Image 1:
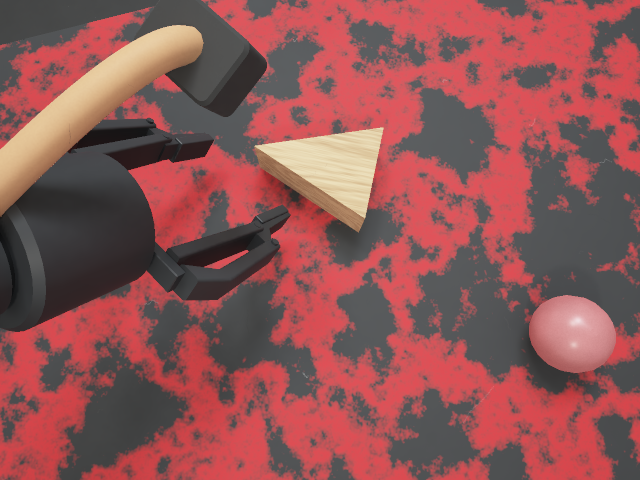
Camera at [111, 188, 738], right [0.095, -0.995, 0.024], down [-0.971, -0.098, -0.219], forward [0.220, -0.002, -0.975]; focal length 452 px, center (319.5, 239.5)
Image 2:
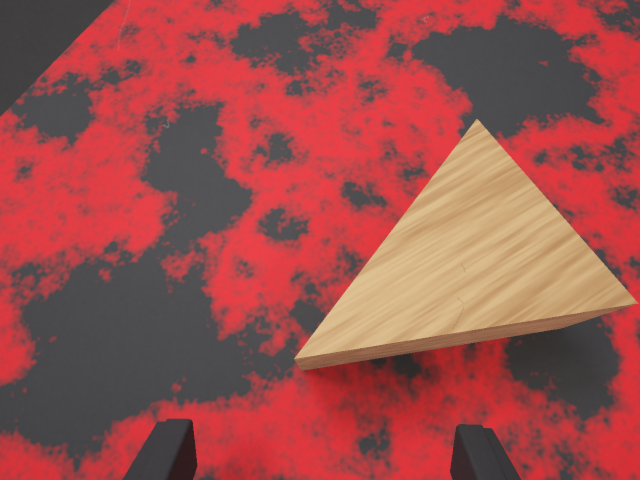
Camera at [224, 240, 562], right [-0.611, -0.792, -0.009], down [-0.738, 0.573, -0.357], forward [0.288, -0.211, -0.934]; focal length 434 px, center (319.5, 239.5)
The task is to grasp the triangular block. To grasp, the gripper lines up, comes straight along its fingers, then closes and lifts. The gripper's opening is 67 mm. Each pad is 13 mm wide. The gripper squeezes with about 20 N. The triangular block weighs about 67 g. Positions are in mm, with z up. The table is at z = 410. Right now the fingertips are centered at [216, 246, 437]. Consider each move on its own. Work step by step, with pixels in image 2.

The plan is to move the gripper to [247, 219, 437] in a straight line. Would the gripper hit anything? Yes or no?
Path of the gripper's tip: [323, 445] to [330, 291]
Height above the table: 27 mm to 27 mm
After 24 mm, a finger hits the triangular block at [454, 333].
Answer: Yes

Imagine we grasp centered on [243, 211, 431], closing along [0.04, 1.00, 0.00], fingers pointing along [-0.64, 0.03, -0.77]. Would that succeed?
Open fingertips: [267, 357] and [442, 233]
Their height above the table: 21 mm
Way in: a finger hits the triangular block at [448, 157].
Answer: No

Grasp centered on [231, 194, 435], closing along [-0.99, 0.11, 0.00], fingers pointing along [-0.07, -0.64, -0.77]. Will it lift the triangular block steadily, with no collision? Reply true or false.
Open fingertips: [366, 199] and [500, 385]
Their height above the table: 25 mm
Way in: clear.
The fingers overlap it by 25 mm from their tips.
Width at the pads: 40 mm
Once gripped, the pads press on it about 20° from head-on.
Weight: about 67 g
Center of mass: [452, 271]
The pads can hold that.
Answer: true

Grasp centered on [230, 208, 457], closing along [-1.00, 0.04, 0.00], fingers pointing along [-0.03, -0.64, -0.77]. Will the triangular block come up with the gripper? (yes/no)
Open fingertips: [329, 198] and [506, 419]
Their height above the table: 47 mm
Way in: clear.
Between the pads: nothing. They close 4 mm short of it.
Answer: no

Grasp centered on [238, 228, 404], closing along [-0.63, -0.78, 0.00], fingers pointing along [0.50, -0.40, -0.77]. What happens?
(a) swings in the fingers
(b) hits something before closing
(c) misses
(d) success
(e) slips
Open fingertips: [230, 349] and [419, 353]
Their height above the table: -6 mm
Way in: a finger hits the table at [205, 392].
Answer: b
